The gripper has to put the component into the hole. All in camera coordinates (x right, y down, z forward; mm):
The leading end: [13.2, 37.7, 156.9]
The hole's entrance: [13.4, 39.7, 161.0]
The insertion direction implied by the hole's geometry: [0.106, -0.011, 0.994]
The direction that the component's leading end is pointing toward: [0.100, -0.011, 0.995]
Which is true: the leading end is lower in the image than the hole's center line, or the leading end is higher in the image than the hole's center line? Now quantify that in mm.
2 mm higher
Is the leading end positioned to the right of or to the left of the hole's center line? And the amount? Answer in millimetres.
0 mm
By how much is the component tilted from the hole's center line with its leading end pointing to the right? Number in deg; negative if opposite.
0
